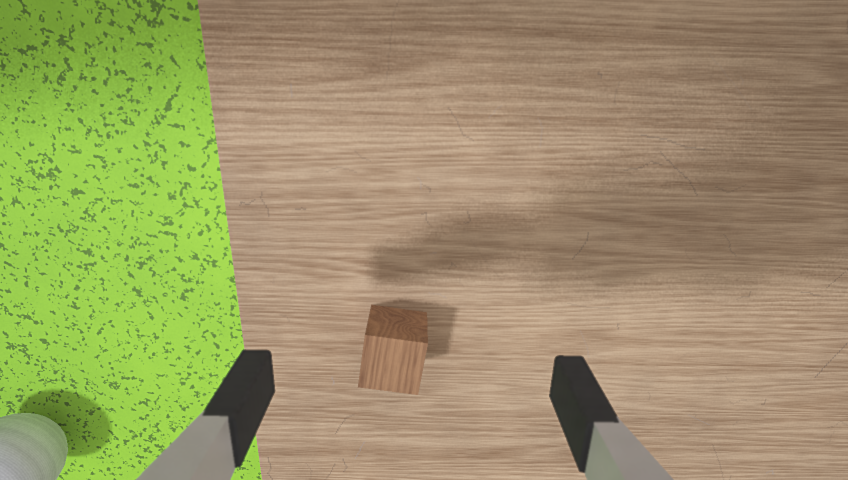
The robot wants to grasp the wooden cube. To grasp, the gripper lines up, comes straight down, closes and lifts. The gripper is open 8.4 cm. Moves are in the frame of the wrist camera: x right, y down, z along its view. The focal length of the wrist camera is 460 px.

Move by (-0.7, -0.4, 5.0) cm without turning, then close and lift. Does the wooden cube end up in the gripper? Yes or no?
Yes
